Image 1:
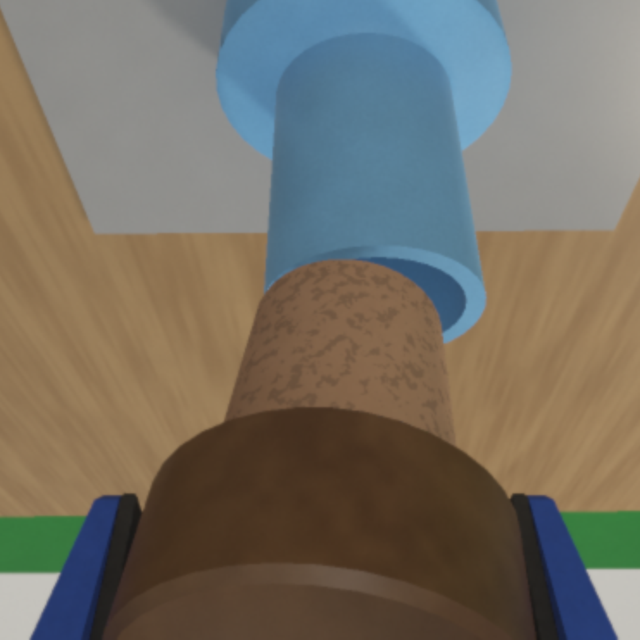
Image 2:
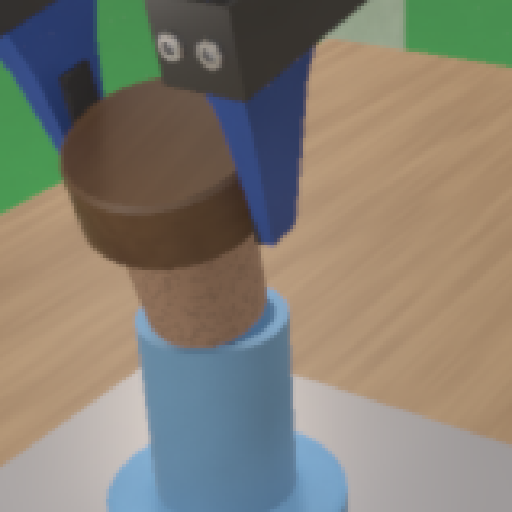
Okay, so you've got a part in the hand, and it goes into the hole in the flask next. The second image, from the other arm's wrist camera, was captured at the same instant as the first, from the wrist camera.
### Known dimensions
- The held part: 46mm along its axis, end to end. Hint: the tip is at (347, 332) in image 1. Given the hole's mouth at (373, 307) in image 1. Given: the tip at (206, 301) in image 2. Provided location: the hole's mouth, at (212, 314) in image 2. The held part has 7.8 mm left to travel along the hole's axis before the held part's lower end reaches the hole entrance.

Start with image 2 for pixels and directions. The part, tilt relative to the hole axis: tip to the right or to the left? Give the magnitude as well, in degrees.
Right, 8°

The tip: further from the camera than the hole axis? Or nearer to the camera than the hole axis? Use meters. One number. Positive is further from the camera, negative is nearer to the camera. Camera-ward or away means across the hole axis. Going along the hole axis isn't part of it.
-0.008

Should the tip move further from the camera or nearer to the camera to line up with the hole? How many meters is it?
Further, 0.008 m

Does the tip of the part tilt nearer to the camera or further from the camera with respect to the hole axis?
Further

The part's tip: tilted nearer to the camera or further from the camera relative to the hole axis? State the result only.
Further

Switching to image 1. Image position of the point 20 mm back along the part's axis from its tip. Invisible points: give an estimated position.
(337, 453)

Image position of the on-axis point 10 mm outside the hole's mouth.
(377, 368)

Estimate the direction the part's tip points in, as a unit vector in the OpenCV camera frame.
[0.09, -0.49, 0.86]

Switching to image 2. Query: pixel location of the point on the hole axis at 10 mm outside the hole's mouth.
(208, 275)

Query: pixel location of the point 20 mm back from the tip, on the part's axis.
(187, 235)

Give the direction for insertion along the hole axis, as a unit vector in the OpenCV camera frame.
[0.04, 0.84, 0.54]

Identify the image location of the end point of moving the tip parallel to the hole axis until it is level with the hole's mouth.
(209, 332)

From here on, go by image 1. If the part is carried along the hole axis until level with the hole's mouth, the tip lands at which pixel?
(346, 285)
